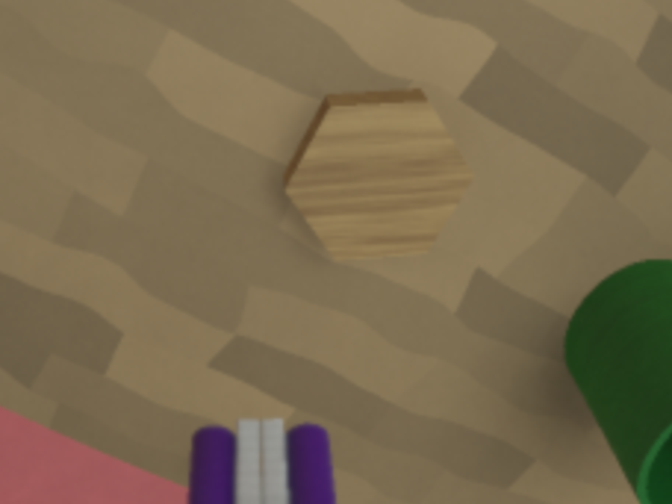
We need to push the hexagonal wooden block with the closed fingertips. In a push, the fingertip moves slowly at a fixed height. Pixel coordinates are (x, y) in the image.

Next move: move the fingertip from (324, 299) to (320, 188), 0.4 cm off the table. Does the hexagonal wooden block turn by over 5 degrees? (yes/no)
yes
